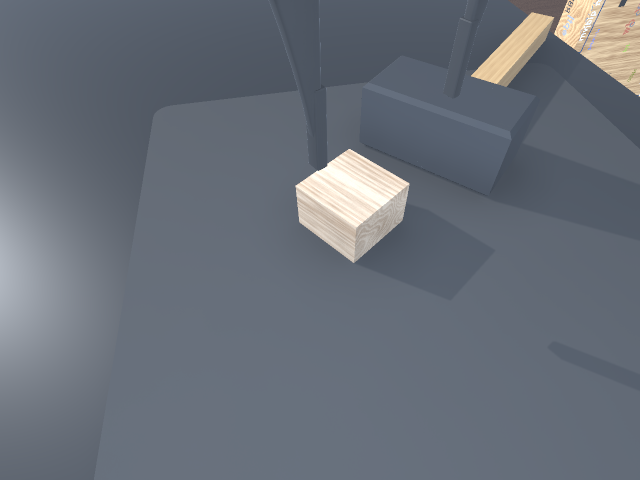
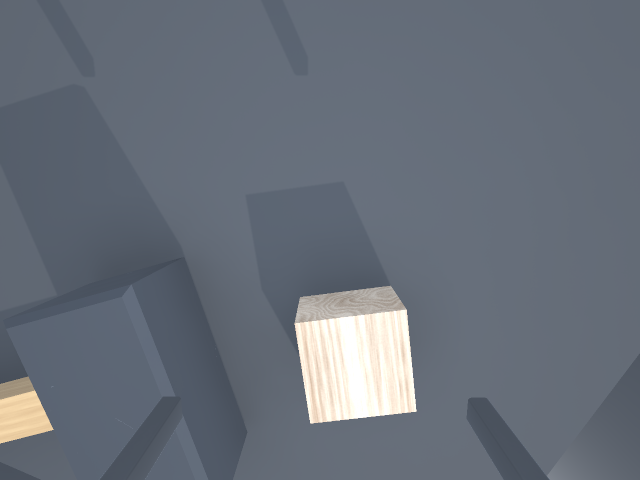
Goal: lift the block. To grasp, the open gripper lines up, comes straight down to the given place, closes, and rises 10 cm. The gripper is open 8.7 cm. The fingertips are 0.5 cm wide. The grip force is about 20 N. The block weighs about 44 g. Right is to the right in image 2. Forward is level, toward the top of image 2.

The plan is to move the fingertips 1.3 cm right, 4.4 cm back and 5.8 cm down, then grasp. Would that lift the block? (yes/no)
no

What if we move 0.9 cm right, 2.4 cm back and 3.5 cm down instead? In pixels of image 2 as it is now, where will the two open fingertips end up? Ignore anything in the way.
[243, 402] and [448, 403]

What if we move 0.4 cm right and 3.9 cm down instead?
[230, 345] and [435, 345]

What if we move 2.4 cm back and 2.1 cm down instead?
[210, 425] and [437, 426]

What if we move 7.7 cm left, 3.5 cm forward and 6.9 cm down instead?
[82, 250] and [255, 250]

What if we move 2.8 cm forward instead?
[175, 322] and [473, 323]

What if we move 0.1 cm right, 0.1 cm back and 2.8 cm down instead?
[215, 361] and [436, 362]
